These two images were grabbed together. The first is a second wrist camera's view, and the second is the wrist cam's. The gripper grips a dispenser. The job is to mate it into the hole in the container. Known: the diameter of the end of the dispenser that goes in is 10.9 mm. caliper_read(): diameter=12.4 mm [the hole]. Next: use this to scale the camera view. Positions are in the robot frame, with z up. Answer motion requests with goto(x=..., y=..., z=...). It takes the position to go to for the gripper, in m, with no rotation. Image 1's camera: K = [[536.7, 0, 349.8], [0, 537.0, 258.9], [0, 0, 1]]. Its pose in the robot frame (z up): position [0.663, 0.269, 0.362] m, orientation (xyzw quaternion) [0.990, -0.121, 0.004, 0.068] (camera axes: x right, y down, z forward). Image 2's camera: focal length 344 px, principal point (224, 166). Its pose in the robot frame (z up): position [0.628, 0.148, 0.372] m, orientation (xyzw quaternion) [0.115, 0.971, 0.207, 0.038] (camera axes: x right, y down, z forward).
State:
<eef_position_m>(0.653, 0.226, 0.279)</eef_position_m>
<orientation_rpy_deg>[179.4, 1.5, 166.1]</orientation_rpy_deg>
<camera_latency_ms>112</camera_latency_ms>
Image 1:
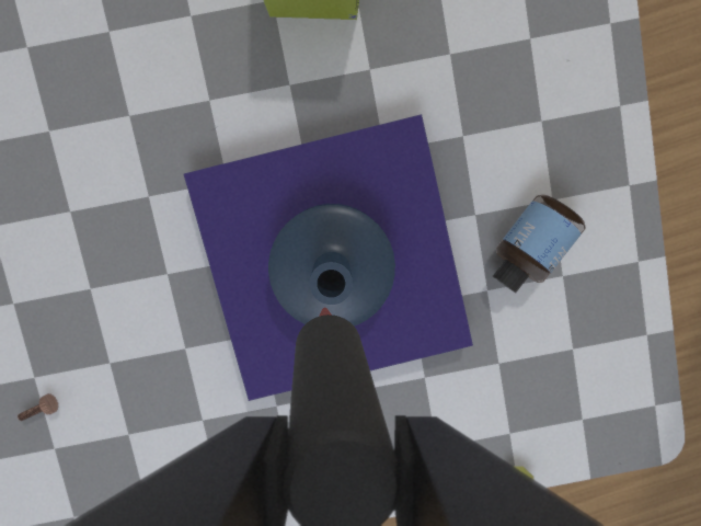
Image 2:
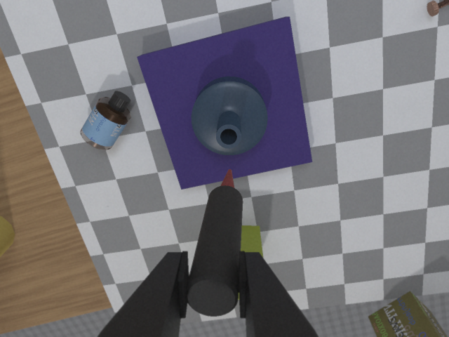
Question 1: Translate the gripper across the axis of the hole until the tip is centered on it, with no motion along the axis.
goto(x=0.654, y=0.224, z=0.279)
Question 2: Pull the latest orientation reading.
[179.4, 1.5, 166.1]
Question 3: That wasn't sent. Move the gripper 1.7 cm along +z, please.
goto(x=0.653, y=0.226, z=0.296)
